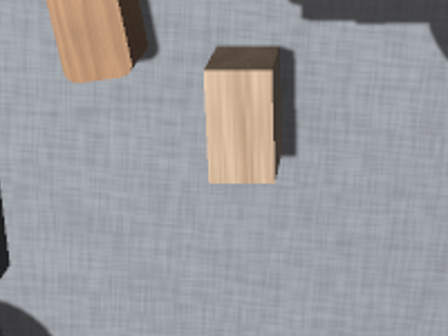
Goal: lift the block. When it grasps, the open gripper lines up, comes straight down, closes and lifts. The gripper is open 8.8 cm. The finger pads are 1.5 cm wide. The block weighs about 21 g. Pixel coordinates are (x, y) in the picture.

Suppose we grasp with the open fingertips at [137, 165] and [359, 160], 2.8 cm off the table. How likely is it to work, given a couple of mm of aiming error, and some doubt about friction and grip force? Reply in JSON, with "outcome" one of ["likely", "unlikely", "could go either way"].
{"outcome": "could go either way"}
